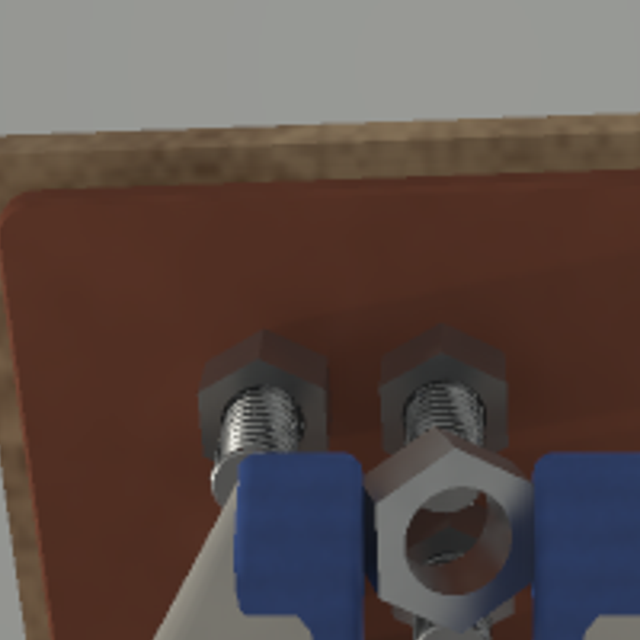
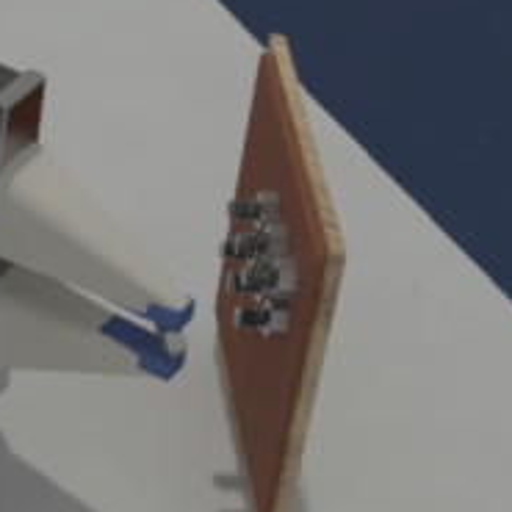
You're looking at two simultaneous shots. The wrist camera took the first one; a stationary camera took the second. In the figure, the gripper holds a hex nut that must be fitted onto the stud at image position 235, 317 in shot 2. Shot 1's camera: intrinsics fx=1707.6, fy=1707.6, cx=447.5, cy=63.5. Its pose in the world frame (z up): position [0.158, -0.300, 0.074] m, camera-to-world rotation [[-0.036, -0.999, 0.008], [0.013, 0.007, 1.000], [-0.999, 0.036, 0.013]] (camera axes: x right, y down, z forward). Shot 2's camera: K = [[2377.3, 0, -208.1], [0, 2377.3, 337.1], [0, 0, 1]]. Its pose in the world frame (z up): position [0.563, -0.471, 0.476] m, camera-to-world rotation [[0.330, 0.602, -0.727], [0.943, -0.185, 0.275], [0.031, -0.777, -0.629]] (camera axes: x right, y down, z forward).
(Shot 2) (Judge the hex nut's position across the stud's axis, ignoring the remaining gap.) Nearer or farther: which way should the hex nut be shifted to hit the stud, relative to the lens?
Farther

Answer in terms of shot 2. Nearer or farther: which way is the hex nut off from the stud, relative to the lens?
Nearer

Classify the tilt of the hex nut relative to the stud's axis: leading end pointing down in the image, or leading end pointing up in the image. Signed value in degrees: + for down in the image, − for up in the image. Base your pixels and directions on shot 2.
-21

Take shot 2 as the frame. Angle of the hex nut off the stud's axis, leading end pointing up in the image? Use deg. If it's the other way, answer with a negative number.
21

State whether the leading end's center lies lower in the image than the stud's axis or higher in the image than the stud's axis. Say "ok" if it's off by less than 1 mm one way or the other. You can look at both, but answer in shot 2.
lower

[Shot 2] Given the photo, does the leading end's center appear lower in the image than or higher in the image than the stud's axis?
lower

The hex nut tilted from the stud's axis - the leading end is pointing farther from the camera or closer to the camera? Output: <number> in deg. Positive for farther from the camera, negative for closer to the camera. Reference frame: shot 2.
2
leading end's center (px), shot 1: (436, 513)
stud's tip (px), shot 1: (444, 479)
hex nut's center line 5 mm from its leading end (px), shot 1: (458, 540)
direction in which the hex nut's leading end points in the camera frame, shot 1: [-0.25, -0.07, 0.97]
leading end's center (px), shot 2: (180, 334)
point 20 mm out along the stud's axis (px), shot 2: (162, 315)
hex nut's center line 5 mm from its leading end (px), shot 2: (162, 340)
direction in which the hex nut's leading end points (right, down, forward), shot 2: [0.94, -0.33, 0.04]
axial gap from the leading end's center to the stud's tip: 16.2 mm
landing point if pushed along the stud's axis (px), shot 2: (240, 335)
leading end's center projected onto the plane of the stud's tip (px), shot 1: (438, 379)
